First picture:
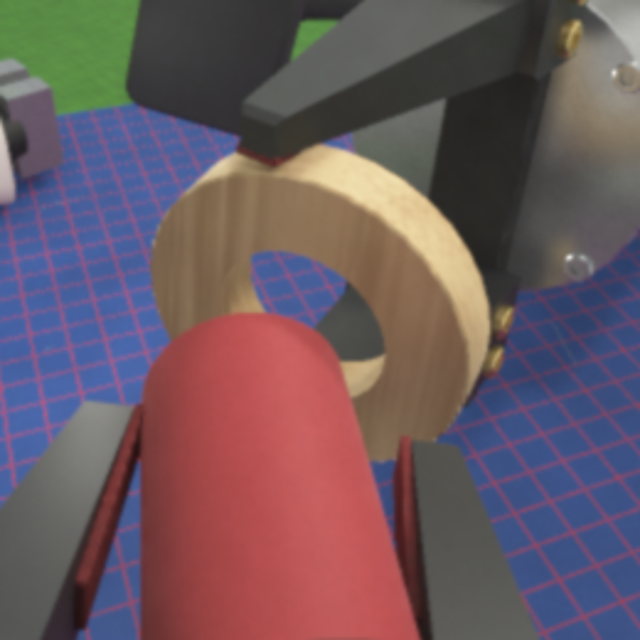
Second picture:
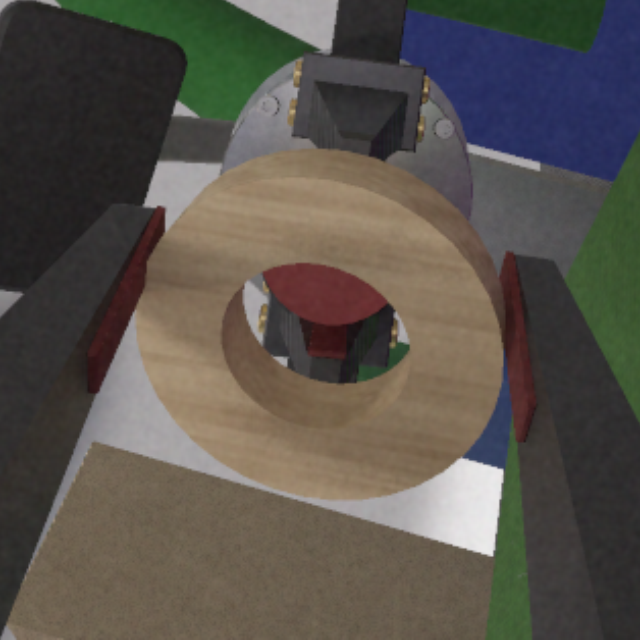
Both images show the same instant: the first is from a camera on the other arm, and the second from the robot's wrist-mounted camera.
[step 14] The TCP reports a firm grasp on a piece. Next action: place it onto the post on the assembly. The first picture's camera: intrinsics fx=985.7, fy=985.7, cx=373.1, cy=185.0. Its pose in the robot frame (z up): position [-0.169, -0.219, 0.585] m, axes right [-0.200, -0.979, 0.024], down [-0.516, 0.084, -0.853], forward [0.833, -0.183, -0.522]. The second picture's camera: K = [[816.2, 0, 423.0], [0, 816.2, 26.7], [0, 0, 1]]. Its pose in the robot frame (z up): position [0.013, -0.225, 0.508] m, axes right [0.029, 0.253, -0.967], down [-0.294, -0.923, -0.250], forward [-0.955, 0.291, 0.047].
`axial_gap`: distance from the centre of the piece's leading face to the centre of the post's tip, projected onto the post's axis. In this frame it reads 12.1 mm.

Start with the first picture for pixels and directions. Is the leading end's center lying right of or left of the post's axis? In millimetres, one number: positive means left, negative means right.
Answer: -6.9

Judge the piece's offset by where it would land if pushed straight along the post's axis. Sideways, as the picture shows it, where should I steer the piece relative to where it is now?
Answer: Further left

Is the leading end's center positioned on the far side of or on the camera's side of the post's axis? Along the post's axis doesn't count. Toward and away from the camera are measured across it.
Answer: Far side

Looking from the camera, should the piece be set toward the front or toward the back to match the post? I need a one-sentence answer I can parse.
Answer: It should be set toward the front.

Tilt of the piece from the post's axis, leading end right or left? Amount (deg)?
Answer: 35° left
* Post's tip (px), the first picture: [244, 396]
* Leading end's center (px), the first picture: [300, 328]
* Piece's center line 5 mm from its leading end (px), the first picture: [319, 302]
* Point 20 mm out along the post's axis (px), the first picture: [229, 287]
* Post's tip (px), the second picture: [336, 243]
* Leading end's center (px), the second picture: [330, 307]
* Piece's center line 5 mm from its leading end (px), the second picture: [319, 336]
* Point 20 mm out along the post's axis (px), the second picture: [337, 240]
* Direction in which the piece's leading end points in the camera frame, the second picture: [0.13, -0.27, 0.95]
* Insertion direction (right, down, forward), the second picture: [-0.11, 0.27, 0.96]
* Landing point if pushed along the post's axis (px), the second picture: [330, 302]
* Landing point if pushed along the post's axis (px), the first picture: [317, 398]
